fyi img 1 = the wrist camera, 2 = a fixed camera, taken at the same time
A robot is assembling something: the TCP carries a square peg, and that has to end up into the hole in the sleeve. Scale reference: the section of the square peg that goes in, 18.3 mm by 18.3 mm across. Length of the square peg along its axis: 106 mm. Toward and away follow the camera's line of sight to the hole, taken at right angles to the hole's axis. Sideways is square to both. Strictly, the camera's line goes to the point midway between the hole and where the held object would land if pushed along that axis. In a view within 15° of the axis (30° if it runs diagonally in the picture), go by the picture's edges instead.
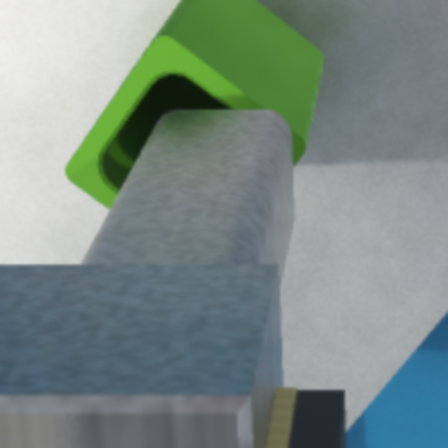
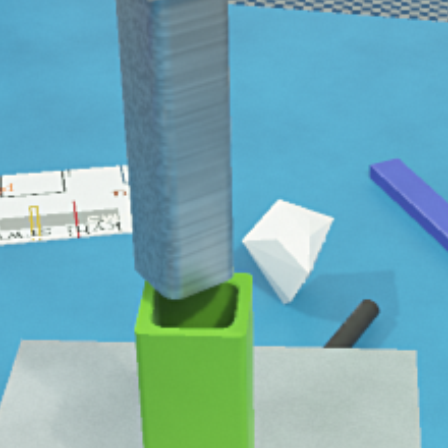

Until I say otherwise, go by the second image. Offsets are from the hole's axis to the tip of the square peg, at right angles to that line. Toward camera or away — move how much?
6 mm toward the camera.
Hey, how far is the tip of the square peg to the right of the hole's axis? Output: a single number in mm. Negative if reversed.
-2
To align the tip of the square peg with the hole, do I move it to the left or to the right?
Right
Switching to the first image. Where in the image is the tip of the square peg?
[225, 177]
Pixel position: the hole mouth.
[184, 159]
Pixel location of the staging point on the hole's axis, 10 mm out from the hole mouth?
[175, 179]
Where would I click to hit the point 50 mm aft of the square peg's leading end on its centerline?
[179, 304]
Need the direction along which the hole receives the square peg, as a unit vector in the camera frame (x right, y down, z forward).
[0.00, -0.45, 0.89]
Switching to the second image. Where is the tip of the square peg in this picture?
[184, 270]
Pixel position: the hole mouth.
[195, 302]
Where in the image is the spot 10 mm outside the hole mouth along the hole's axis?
[193, 266]
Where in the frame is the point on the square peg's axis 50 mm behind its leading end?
[175, 74]
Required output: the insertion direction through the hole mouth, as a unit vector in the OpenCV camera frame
[-0.07, 0.81, 0.58]
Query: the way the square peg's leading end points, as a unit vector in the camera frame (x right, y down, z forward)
[-0.07, 0.81, 0.58]
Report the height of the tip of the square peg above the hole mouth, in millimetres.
5 mm
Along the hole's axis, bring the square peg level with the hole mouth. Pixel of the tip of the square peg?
[185, 288]
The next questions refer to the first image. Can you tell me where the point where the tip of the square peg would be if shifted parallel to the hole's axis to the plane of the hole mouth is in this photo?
[228, 166]
